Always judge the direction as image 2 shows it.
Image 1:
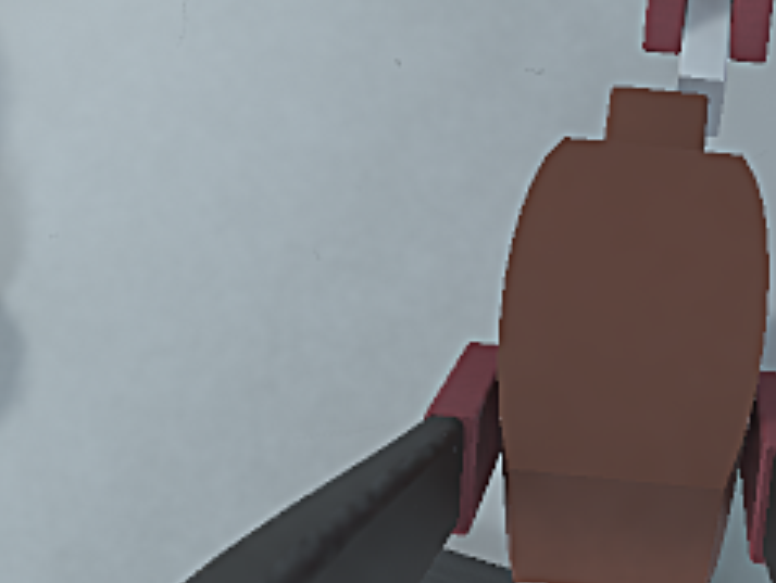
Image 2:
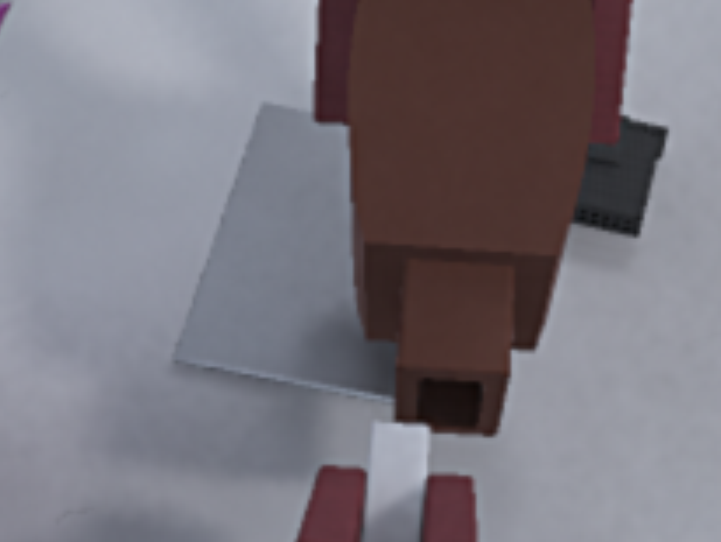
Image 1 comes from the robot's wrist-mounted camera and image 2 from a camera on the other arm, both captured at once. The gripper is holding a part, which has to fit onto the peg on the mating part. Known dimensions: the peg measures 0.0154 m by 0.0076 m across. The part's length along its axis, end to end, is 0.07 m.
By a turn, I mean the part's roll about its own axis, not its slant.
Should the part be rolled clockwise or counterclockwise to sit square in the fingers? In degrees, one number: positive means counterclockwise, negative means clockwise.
0
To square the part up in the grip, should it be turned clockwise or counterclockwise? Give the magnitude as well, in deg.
0 deg
